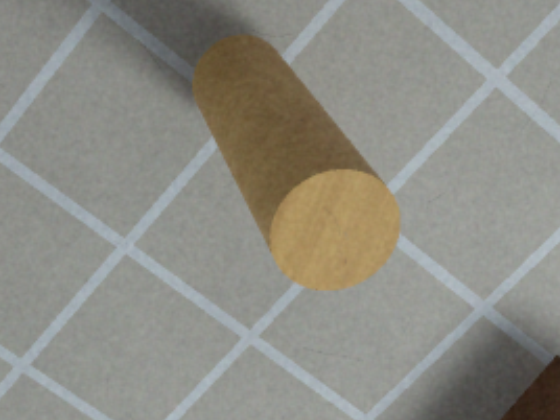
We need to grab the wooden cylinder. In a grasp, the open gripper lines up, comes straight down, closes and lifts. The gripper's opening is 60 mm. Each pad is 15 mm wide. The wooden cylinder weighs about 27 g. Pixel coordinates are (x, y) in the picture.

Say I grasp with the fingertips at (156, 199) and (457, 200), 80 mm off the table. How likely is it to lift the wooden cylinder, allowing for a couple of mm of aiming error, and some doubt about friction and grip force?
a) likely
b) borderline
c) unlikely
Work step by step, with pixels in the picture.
Way in: clear.
The fingers overlap it by 22 mm from their tips.
Width at the pads: 23 mm
Once gripped, the pads press on it head-on.
Weight: about 27 g
Center of mass: (278, 144), 2 mm horizontally from the middle of where it's gripped
The pads can hold that.
Answer: a
